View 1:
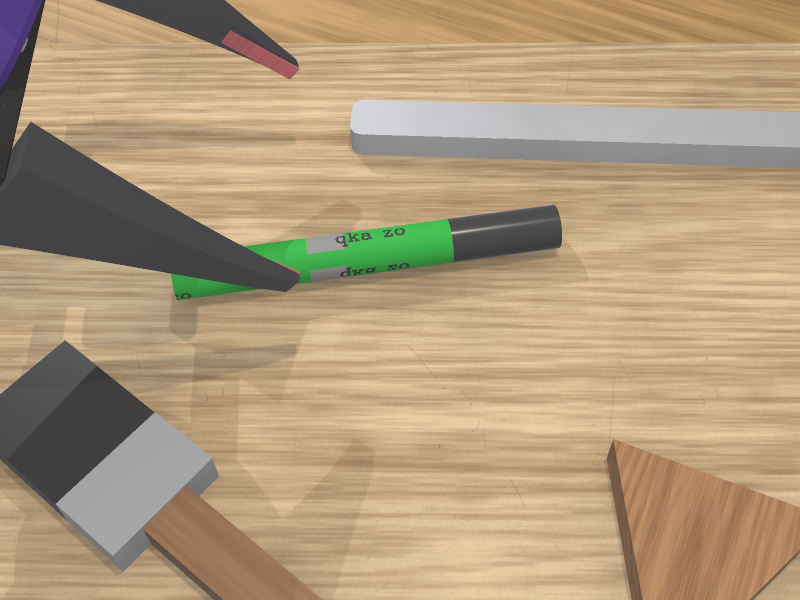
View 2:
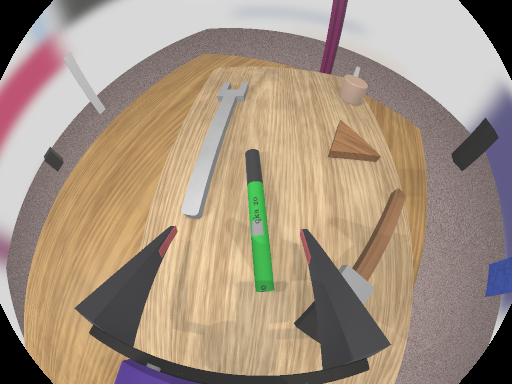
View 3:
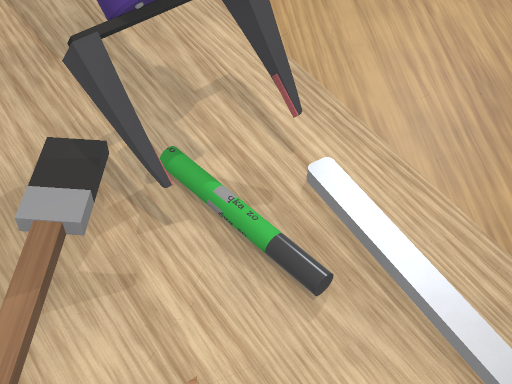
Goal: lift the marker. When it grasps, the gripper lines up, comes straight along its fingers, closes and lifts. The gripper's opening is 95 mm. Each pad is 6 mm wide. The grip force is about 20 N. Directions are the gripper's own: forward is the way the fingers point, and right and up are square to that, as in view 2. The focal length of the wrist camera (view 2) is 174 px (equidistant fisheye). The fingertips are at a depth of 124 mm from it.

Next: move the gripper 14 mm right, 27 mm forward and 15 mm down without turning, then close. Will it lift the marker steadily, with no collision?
Yes.

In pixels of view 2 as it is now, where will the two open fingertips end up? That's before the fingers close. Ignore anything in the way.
(205, 225) and (307, 226)

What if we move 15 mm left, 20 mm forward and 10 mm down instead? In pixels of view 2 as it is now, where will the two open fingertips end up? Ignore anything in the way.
(173, 223) and (277, 227)

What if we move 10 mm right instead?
(187, 229) and (312, 231)

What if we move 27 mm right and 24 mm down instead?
(212, 252) and (326, 252)

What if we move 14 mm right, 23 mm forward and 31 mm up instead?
(195, 180) and (315, 180)

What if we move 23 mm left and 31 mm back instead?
(134, 250) and (270, 264)

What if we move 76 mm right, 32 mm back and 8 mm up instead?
(279, 256) and (406, 241)

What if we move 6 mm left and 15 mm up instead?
(165, 212) and (293, 215)

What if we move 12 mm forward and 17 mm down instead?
(186, 236) and (295, 239)
